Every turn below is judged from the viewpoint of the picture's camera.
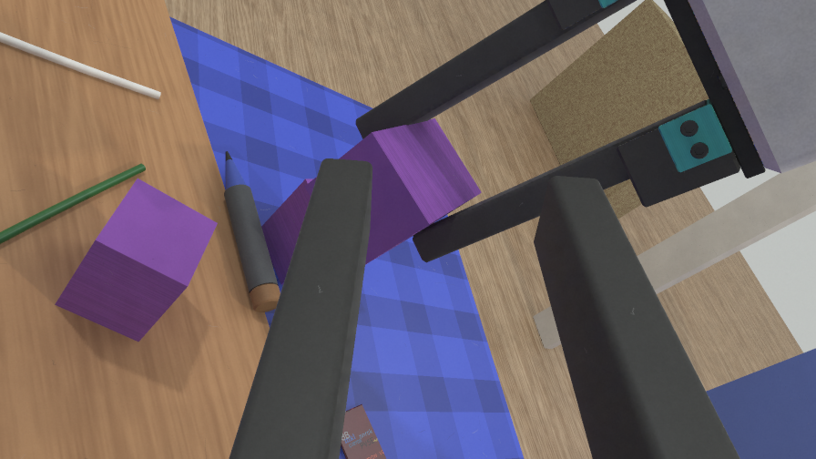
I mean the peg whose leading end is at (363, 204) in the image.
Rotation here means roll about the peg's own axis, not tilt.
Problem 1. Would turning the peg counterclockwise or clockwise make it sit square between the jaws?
Clockwise

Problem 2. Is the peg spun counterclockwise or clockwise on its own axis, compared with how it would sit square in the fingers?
Counterclockwise
